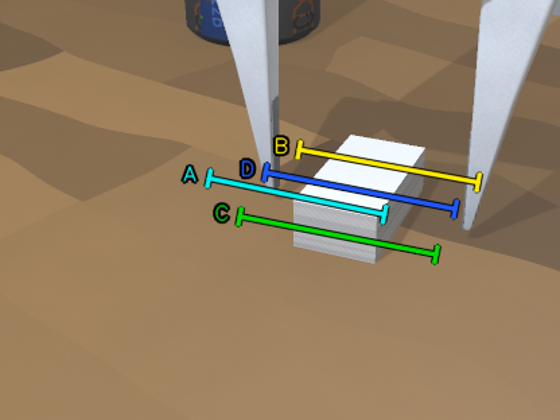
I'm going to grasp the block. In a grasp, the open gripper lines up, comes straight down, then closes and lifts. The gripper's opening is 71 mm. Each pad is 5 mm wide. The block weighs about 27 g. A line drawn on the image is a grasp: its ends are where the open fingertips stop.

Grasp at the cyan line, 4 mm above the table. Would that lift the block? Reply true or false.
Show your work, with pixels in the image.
Open fingertips: (209, 178) and (384, 214)
Way in: a finger hits the block at (389, 177).
Answer: false
